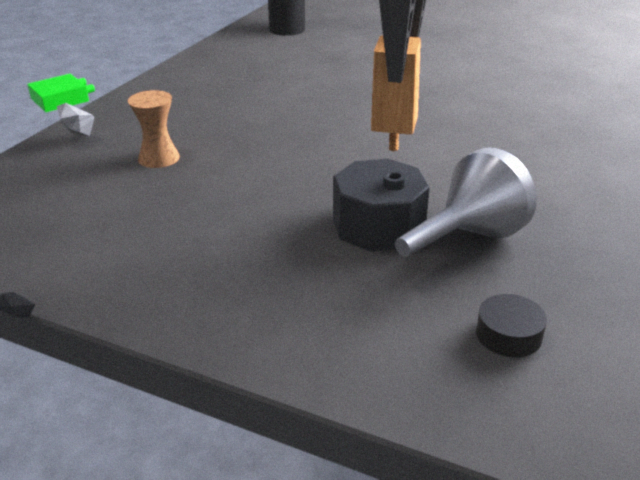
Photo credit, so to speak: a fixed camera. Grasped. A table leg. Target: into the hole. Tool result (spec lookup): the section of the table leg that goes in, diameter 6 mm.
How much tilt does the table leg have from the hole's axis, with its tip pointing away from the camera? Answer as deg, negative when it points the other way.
+4

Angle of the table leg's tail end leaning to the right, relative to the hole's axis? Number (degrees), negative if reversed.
-1

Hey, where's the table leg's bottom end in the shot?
[393, 149]

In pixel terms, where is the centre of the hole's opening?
[394, 175]

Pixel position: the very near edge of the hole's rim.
[394, 178]

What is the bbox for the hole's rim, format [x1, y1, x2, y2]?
[388, 172, 400, 178]

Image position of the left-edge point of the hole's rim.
[388, 175]

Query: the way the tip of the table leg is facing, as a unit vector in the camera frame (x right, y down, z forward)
[0.03, 0.79, 0.61]

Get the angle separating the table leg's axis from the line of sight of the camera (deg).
59°

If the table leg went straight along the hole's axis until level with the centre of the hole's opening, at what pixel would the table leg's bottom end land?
[391, 176]
